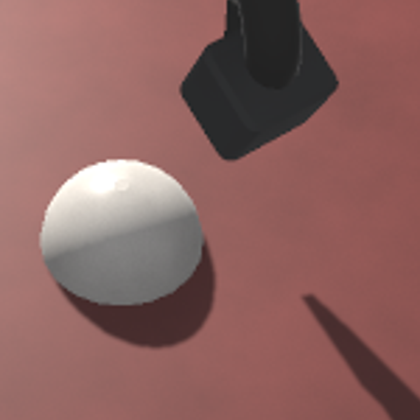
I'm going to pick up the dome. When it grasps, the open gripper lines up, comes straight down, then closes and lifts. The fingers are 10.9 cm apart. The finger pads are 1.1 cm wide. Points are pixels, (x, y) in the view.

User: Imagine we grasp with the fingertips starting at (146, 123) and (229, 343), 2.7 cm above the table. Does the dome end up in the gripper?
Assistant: No
